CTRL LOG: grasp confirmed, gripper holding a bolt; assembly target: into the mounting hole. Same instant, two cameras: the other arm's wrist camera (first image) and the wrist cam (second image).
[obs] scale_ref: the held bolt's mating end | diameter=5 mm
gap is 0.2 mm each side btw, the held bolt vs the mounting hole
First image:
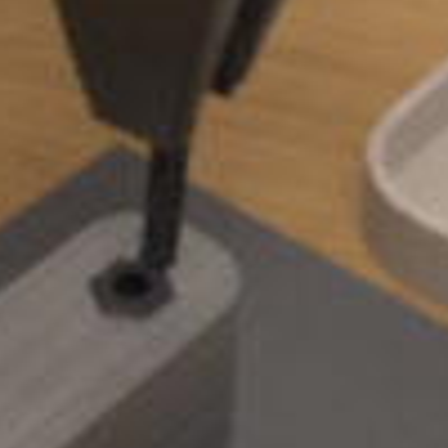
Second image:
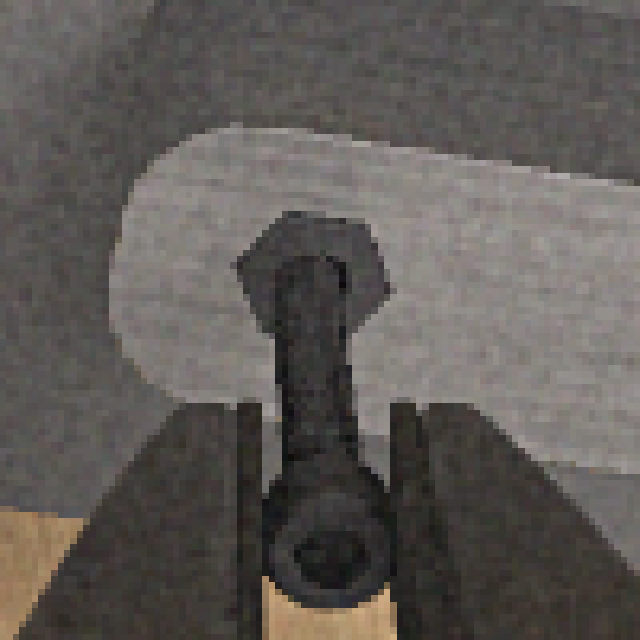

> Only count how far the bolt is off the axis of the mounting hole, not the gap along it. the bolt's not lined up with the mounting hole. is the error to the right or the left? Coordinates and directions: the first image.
to the right
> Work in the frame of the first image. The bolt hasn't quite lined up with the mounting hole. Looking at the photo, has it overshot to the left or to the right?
It has overshot to the right.
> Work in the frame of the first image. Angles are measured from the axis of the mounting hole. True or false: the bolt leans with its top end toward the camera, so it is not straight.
True
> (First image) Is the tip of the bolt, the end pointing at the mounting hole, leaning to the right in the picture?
No
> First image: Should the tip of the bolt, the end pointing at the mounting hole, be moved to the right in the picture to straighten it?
Yes
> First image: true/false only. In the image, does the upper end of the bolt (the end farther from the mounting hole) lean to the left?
false
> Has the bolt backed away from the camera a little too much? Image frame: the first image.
No
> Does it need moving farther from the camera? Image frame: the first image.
Yes.
